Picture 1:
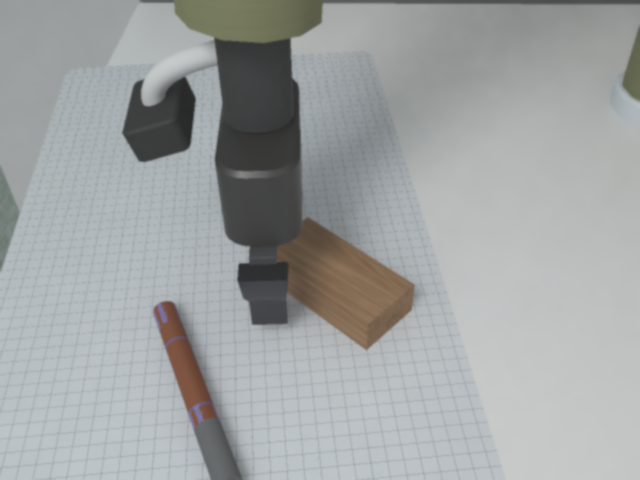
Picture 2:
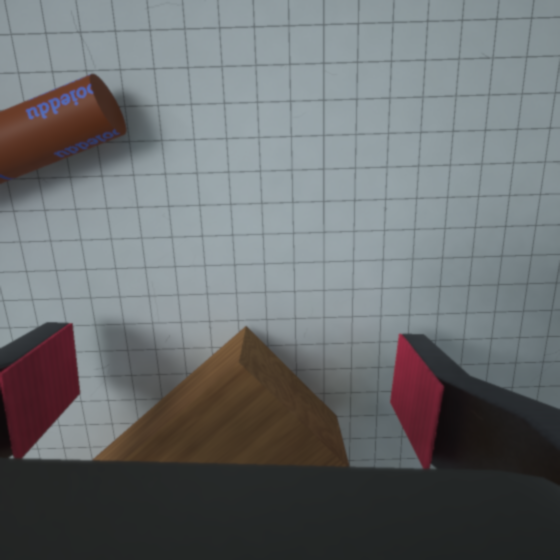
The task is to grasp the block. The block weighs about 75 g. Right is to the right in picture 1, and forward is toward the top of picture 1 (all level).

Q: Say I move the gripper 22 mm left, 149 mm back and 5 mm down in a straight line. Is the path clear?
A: No
